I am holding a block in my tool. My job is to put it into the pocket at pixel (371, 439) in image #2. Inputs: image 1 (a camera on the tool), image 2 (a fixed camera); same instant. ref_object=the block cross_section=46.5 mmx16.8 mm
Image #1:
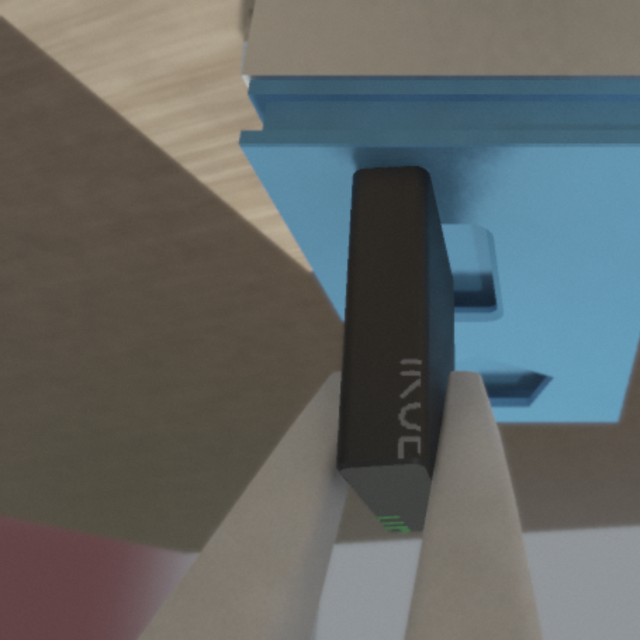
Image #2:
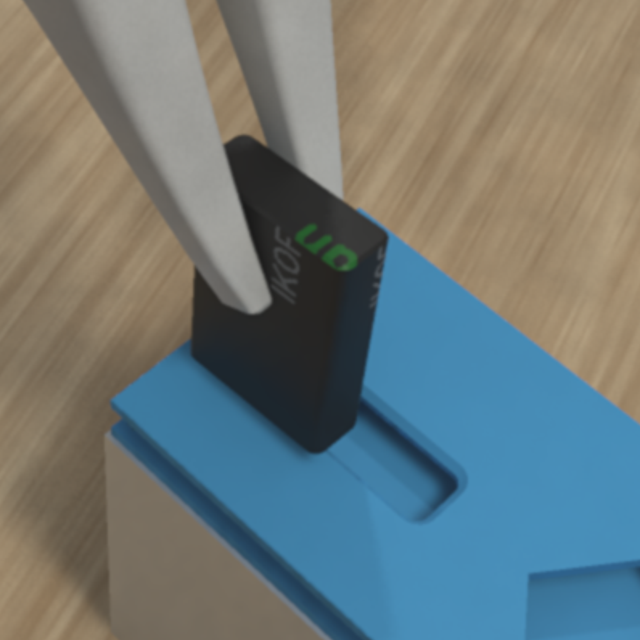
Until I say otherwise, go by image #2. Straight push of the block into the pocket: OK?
No. Swing the block's rear end 5° to the near side, pivoting on its leading end. Move the block 27.2 mm right and 7.9 mm to the near side. Then push it straight in.
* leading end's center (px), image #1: [408, 233]
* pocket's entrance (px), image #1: [459, 278]
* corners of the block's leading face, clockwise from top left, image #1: [354, 168], [424, 165], [451, 283], [396, 287]
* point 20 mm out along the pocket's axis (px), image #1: [456, 343]
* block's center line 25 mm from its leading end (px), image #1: [407, 321]
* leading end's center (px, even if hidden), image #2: [271, 388]
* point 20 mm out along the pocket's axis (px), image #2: [381, 397]
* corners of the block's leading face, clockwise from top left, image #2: [189, 354], [230, 324], [356, 423], [315, 456]
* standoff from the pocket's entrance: 3.2 mm
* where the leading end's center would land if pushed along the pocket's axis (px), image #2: [270, 395]
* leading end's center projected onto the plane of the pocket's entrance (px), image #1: [409, 222]

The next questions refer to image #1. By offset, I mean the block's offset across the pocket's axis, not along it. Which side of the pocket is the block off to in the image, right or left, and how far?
Left, 13.8 mm

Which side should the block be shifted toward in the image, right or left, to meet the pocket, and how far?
Right, 13.8 mm

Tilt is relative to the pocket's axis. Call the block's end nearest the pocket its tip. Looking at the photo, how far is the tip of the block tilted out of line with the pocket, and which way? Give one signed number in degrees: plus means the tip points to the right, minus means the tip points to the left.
-3°
